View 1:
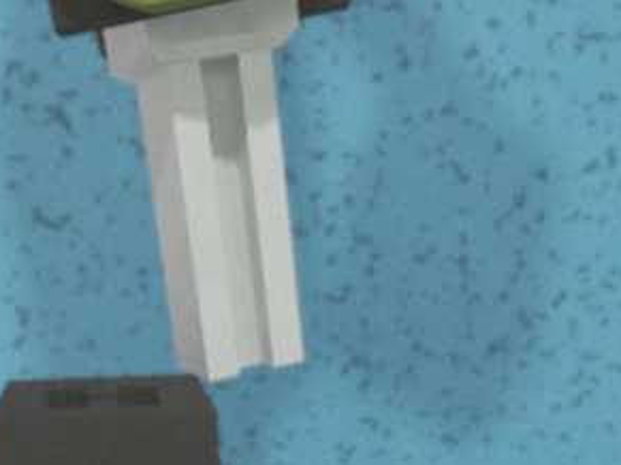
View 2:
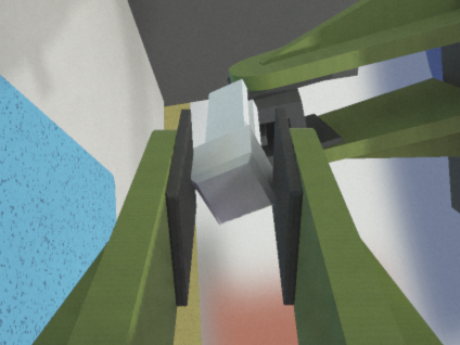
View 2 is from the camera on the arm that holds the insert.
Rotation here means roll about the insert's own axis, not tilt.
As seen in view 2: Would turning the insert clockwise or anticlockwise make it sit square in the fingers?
clockwise
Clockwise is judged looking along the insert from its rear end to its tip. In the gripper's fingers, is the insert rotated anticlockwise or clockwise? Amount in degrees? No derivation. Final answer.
25 degrees anticlockwise
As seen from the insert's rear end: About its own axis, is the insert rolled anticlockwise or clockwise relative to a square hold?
anticlockwise
